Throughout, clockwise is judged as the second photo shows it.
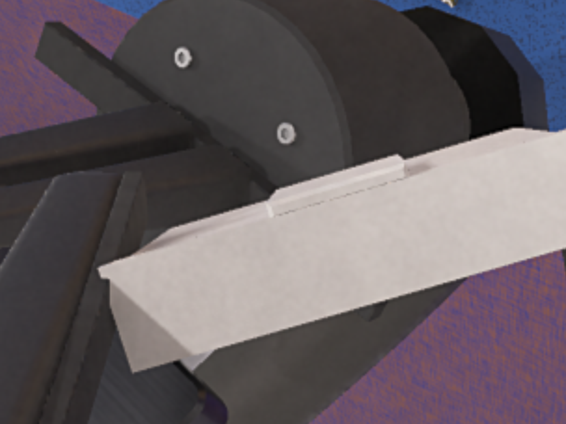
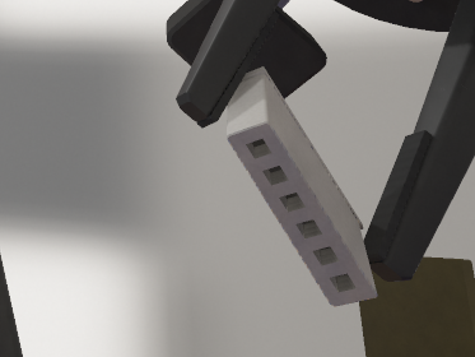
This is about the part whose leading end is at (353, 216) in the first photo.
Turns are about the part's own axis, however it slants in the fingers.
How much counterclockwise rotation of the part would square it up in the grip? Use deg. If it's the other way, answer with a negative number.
19
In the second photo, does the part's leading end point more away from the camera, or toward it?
toward
